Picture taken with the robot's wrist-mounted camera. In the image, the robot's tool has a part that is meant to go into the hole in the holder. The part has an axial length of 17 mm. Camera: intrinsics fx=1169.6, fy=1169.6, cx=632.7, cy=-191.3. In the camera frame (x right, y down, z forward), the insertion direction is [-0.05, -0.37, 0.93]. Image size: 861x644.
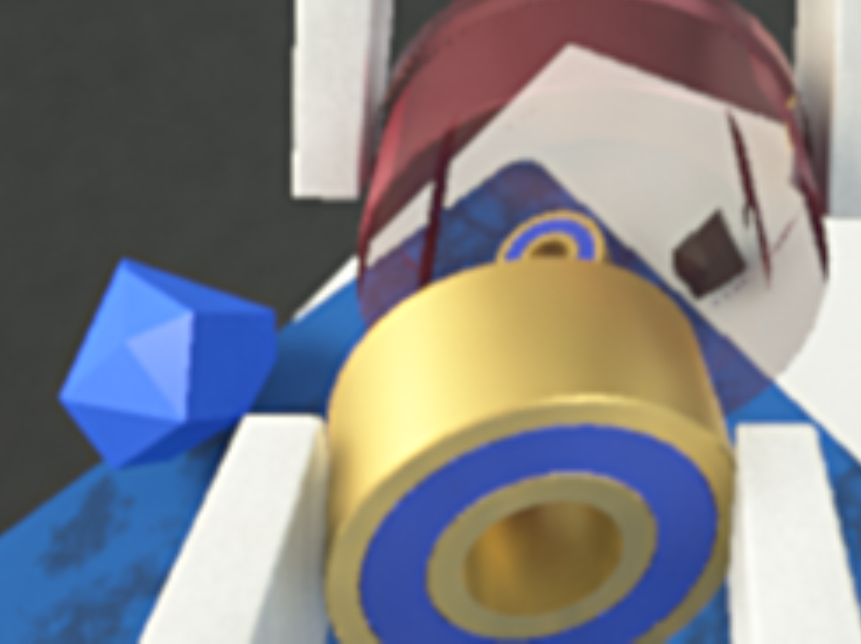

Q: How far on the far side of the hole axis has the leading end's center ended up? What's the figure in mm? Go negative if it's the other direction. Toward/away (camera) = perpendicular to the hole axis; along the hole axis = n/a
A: 5
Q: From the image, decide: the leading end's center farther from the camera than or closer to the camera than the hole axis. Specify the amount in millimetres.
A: 5 mm farther
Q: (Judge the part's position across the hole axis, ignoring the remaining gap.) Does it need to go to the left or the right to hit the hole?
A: right
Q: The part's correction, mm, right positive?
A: 8 mm
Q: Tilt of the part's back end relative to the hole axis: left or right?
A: Right
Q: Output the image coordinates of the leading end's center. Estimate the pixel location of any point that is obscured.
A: (520, 405)
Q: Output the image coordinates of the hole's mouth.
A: (595, 283)
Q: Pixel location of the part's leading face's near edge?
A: (519, 258)
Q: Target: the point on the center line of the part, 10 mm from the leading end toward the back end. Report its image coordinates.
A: (533, 490)
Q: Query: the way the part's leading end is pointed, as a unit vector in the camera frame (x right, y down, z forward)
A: [-0.21, -0.37, 0.90]
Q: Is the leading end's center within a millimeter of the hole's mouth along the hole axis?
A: No
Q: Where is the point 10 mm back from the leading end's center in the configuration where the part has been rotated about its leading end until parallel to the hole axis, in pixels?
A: (516, 492)
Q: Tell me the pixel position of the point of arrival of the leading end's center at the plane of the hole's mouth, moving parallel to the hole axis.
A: (524, 316)
